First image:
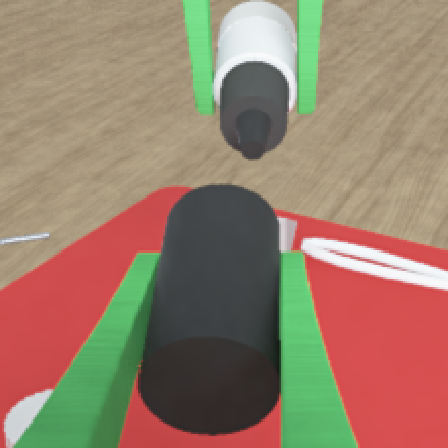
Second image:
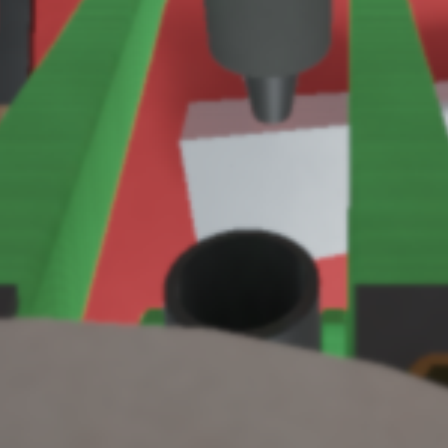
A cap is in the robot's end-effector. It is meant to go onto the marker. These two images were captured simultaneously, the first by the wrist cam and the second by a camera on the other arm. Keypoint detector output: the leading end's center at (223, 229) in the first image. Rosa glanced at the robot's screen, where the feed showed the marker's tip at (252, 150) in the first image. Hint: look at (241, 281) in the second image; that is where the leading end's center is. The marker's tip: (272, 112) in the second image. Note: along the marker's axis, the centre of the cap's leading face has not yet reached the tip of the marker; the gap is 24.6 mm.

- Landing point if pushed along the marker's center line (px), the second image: (234, 111)
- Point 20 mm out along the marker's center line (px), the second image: (276, 252)
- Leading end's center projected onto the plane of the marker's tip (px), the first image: (229, 151)
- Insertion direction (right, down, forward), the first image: [-0.01, -0.56, 0.83]
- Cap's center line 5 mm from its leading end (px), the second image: (243, 313)
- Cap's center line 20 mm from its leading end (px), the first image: (215, 313)
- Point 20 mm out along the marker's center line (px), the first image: (249, 212)
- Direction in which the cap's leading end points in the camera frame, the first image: [-0.01, -0.56, 0.83]
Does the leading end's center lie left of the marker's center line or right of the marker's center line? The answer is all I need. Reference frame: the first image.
Left
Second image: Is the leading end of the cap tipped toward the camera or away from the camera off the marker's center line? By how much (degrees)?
0°
